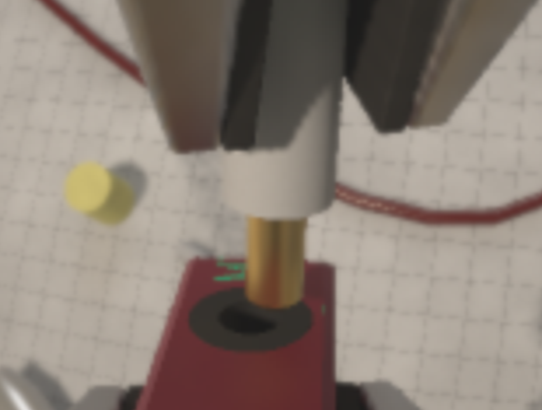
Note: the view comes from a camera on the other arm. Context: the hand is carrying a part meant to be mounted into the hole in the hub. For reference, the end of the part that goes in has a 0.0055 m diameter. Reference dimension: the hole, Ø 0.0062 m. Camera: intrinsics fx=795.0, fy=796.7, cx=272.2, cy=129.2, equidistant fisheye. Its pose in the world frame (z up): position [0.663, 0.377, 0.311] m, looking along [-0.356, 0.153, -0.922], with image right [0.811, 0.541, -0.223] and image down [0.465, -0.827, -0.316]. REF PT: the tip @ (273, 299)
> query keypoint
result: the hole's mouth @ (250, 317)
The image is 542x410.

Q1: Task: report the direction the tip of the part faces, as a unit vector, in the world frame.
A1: [0.29, -0.75, -0.59]

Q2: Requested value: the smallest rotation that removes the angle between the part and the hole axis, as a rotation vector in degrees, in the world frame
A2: [0, -1, 2]

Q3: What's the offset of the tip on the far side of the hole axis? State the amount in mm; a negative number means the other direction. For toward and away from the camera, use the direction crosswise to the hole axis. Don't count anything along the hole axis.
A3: -0.5

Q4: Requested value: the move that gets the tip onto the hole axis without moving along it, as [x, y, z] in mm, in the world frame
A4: [-2.0, -1.0, 0.2]

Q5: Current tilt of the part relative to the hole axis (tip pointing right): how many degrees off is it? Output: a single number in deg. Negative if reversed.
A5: -2

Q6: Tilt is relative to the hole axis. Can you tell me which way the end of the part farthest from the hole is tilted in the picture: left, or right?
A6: Right
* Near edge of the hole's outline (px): (250, 334)
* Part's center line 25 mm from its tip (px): (284, 41)
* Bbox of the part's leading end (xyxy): [253, 289, 293, 310]
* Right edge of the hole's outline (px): (282, 317)
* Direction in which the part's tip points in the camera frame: [-0.04, 0.94, 0.33]
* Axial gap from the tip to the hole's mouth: 2.3 mm
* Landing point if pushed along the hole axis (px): (273, 319)
